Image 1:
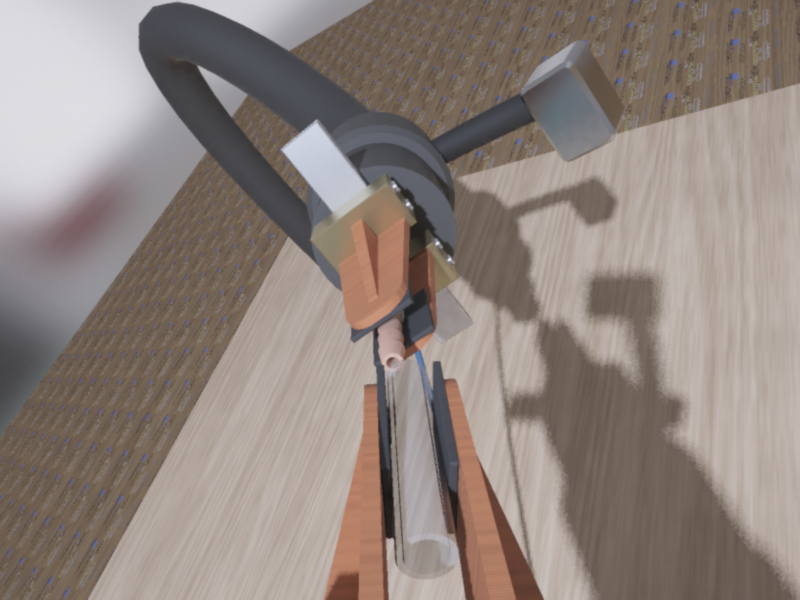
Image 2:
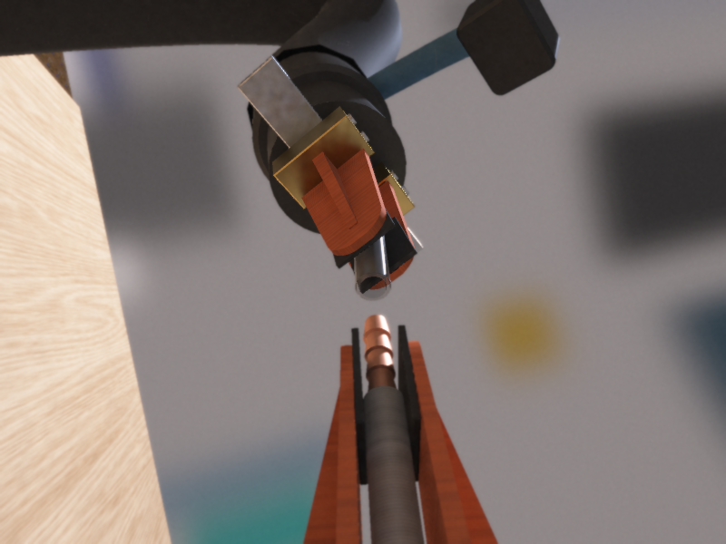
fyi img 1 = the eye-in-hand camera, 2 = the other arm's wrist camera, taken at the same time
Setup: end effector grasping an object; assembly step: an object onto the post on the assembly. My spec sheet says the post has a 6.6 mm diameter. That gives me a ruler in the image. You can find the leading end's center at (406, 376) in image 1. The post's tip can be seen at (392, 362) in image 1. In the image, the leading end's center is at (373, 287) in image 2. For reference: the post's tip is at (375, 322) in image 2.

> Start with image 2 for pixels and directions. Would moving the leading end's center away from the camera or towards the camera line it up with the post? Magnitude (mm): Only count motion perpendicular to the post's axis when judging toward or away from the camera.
3.5 mm away
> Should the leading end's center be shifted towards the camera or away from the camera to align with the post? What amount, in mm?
3.5 mm away
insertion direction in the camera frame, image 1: [-0.05, -0.43, 0.90]
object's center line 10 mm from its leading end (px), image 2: (371, 265)
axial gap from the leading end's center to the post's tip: 9.7 mm
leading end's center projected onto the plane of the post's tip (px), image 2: (375, 311)
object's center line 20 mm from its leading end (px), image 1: (413, 434)
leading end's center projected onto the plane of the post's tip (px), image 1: (404, 354)
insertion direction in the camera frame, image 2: [0.04, 0.57, -0.82]
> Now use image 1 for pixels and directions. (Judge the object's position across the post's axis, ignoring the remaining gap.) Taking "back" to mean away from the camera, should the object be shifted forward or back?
back
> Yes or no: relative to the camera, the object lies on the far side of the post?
No
